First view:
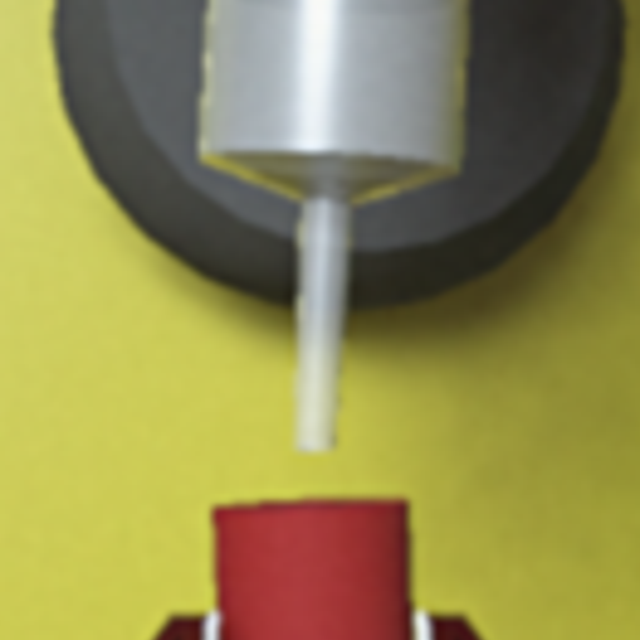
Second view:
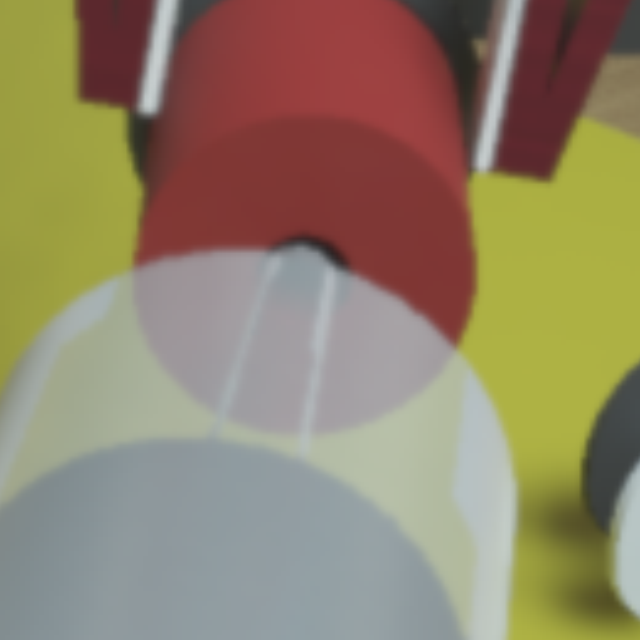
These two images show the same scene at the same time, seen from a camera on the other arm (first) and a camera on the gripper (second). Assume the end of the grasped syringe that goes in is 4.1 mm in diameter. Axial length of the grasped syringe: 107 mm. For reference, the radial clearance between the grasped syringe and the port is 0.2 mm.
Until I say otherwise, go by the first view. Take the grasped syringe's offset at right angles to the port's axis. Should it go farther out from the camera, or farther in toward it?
Farther out from the camera, 2 mm.

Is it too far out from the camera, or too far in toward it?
Too far in toward the camera, 2 mm.

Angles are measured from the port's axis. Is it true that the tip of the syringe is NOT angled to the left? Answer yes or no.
no

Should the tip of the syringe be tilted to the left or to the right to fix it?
The tip should be tilted to the right.
